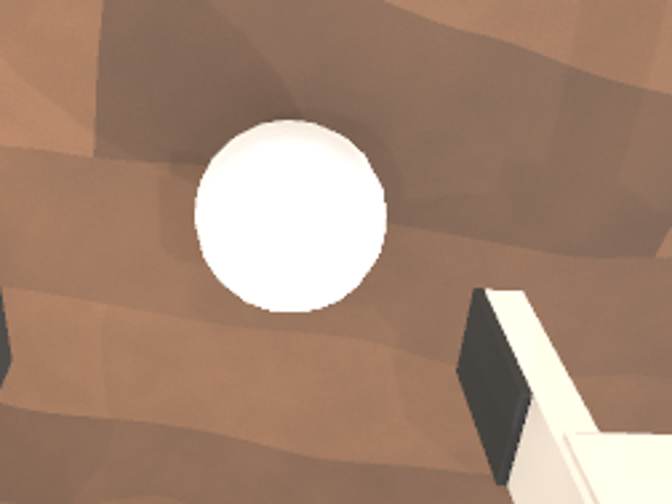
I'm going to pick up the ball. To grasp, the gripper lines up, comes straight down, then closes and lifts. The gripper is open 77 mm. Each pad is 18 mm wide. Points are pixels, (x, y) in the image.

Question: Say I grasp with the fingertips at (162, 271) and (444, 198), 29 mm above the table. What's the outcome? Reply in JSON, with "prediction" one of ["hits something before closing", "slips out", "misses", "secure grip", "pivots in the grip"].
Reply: {"prediction": "secure grip"}
